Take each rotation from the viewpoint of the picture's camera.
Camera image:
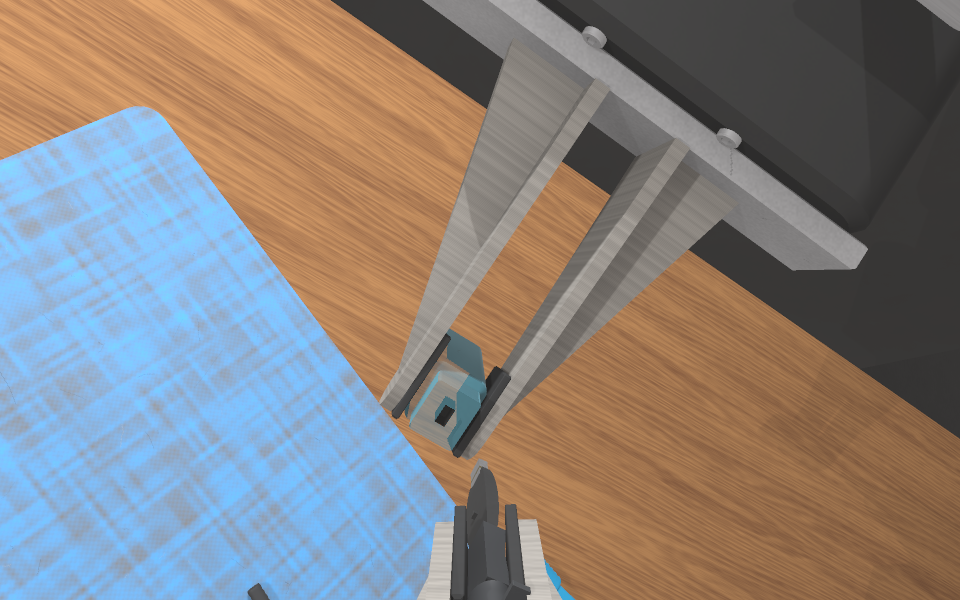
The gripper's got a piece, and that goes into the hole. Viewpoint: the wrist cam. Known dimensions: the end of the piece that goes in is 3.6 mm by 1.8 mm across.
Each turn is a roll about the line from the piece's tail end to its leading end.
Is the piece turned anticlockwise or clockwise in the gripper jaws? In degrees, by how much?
28° clockwise
